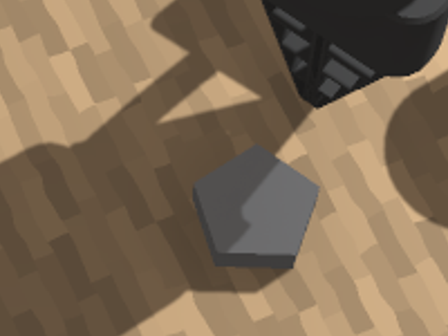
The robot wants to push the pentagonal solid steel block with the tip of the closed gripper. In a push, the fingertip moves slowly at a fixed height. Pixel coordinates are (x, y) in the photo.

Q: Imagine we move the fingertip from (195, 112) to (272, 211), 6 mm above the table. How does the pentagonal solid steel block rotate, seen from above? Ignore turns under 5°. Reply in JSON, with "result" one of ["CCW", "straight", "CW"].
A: {"result": "CW"}

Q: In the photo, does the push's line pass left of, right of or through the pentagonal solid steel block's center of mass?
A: Right of it

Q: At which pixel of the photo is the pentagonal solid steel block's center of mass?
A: (255, 211)
